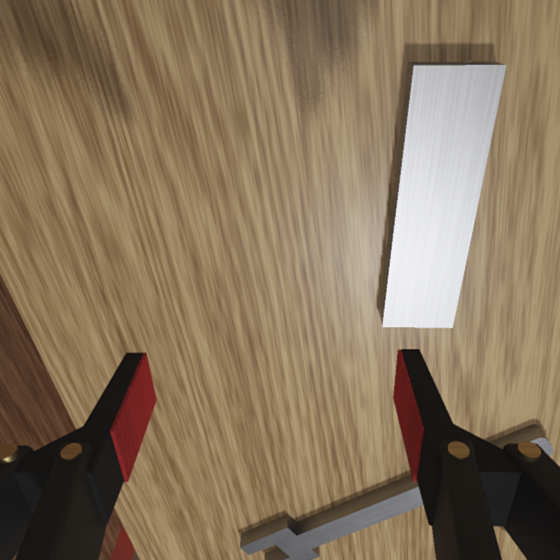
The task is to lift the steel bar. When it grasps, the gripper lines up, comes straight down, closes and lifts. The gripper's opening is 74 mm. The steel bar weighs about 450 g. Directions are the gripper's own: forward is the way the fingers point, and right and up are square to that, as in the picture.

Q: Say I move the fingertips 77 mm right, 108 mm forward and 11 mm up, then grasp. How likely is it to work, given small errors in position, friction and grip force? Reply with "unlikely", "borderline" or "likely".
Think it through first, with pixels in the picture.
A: Open fingertips: (365, 206) and (523, 202)
Their height above the table: 6 mm
Way in: clear.
The fingers overlap it by 7 mm from their tips.
Width at the pads: 36 mm
Once gripped, the pads press on it head-on.
Weight: about 450 g
Center of mass: (432, 209), 2 mm horizontally from the middle of where it's gripped
The pads can hold that.
Answer: likely

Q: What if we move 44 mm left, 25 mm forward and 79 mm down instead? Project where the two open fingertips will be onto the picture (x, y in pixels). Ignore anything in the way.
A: (98, 480) and (268, 480)

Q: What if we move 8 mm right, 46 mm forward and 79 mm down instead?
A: (223, 441) and (383, 441)
